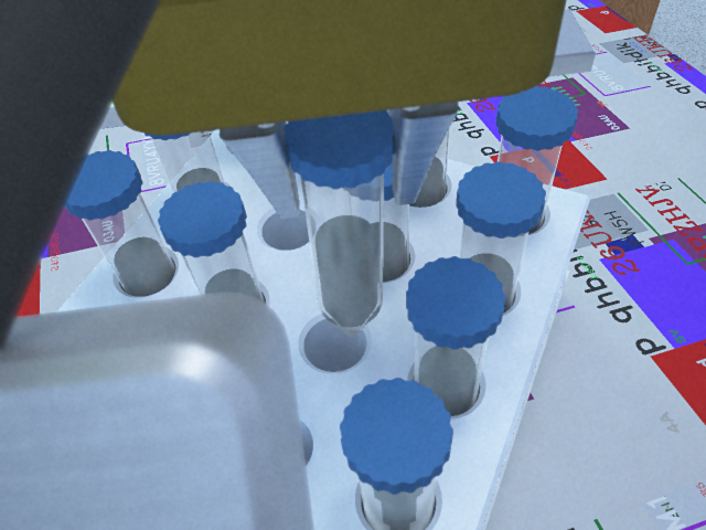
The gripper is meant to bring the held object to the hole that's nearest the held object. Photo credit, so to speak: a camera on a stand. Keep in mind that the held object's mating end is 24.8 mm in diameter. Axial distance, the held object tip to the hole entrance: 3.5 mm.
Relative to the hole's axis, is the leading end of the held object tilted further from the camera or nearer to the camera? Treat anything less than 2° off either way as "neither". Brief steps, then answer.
If it were straight, the held object would be seen about 32° from end-on
It's seen about 31° from end-on
Its tail end leans 32 - 31 = 1° nearer to the camera, so its leading end points further from the camera
Answer: neither

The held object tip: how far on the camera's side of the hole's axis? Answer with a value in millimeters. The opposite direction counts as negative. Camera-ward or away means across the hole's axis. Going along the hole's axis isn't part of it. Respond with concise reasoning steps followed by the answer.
Leading end at (352, 329), hole at (334, 341)
Gap along the axis ≈ 3.5 mm
Pushed straight in, it lands at (352, 334)
Its miss has a component of 4.2 px further from the camera
Scale that way ≈ 2.07 px/mm
Offset = 4.2 / 2.07 = 2.0 mm
Answer: -2.0
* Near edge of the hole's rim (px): (338, 369)
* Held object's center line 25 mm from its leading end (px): (349, 295)
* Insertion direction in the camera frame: [0.07, 0.61, 0.79]
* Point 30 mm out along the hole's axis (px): (327, 299)
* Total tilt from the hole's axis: 2°
